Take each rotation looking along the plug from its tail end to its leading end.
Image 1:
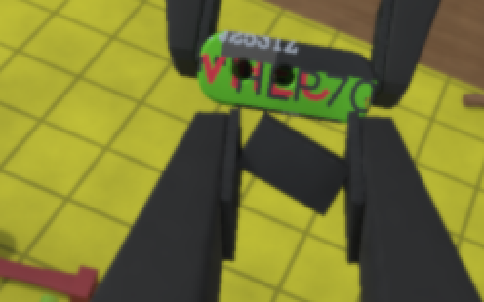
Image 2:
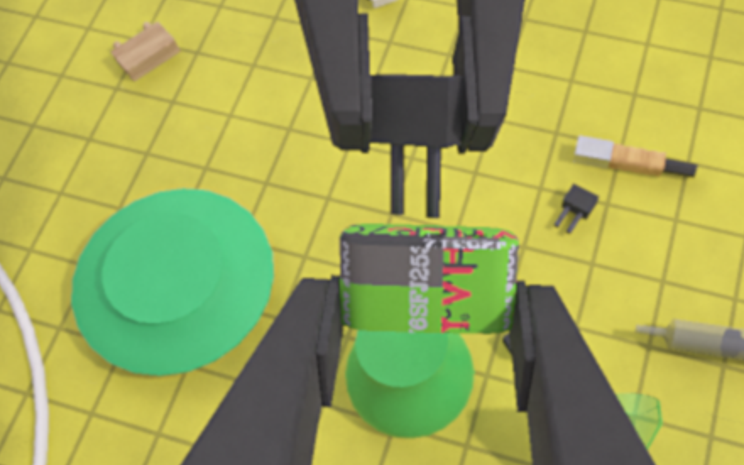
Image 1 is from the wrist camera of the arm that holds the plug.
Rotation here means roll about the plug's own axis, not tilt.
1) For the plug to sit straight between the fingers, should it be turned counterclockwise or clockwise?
Counterclockwise
